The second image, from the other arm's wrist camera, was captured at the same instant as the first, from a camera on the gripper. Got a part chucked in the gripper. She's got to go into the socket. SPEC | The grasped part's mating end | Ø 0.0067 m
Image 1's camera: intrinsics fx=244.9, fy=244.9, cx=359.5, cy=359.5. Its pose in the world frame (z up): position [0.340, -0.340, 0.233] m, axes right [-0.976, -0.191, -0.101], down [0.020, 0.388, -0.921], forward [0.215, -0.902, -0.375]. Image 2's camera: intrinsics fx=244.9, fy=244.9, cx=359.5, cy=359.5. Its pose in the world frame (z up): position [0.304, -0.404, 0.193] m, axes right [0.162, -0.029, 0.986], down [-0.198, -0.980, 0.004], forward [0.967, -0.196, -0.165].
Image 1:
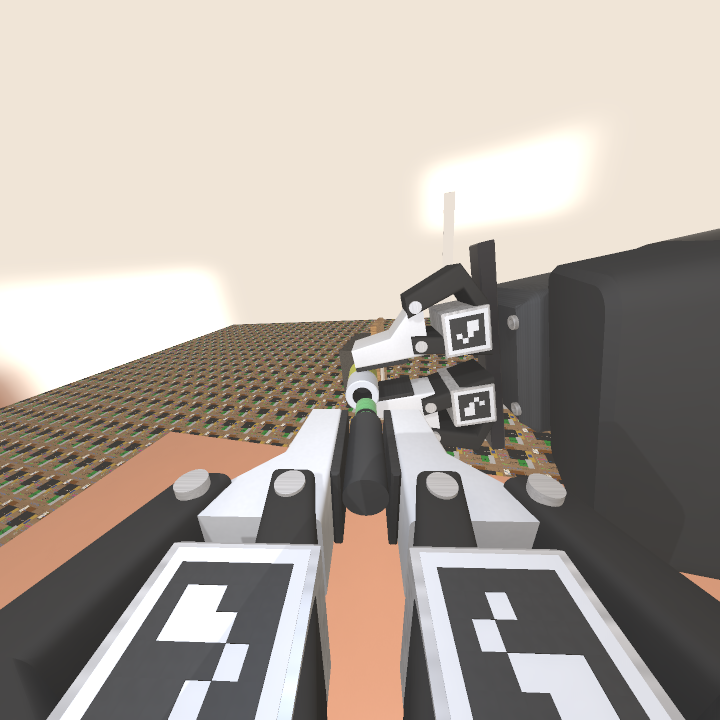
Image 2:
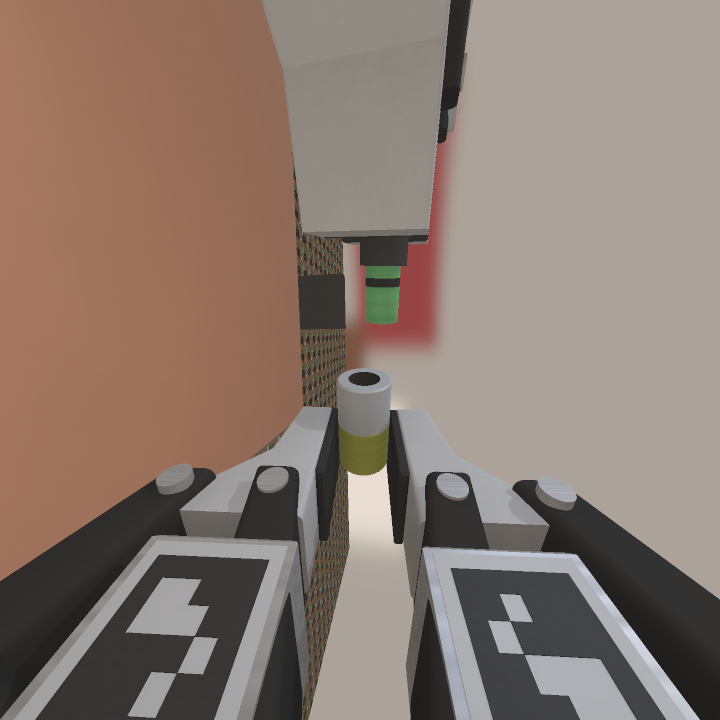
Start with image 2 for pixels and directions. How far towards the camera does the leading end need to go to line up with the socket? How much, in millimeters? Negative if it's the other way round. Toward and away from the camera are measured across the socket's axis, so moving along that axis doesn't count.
-2.2
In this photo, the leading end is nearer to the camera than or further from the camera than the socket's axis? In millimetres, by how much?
Nearer, 2.2 mm
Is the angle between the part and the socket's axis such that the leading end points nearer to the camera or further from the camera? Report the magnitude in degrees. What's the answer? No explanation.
0.0°
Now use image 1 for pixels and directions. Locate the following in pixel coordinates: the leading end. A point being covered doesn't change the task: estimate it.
(366, 406)
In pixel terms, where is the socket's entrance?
(362, 396)
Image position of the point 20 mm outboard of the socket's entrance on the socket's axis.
(361, 426)
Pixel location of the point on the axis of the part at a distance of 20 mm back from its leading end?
(365, 446)
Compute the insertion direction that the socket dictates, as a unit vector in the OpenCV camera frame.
[0.03, -0.32, 0.95]
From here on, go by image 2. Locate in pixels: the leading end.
(381, 320)
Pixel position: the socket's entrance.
(364, 378)
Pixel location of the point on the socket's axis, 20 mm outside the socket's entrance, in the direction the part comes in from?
(365, 292)
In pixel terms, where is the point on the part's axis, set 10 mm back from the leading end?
(382, 269)
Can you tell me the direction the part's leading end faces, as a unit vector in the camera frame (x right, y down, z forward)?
[0.00, 0.93, 0.37]
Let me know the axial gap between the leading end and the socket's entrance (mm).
14.6 mm
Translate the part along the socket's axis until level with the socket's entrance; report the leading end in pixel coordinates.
(378, 383)
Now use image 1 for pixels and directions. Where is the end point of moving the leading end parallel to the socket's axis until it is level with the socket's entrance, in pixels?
(366, 387)
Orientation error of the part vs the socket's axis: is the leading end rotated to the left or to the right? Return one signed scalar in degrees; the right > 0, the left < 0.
0.0
